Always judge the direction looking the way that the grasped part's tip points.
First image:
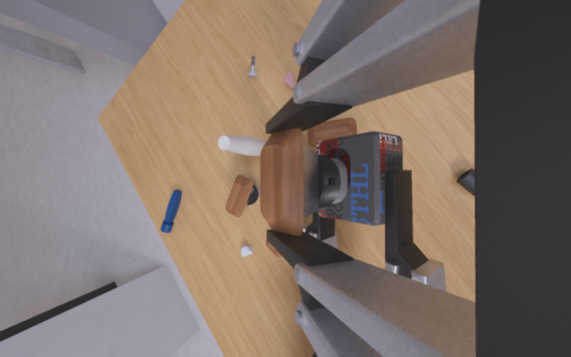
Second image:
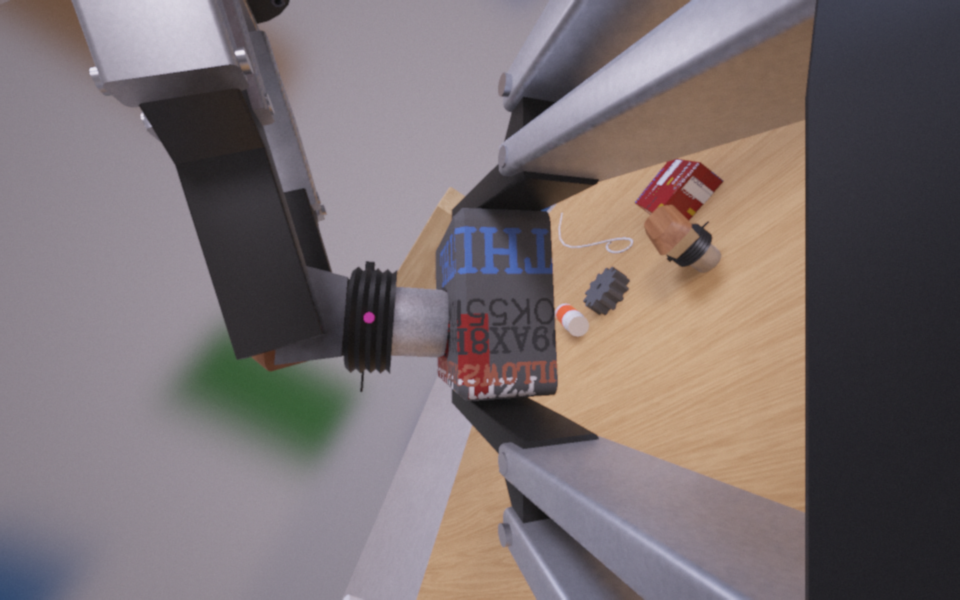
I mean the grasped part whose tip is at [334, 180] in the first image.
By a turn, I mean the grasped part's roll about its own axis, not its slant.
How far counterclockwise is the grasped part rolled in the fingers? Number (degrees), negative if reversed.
0.0
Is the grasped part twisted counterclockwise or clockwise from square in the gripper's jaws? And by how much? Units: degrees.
0.0°
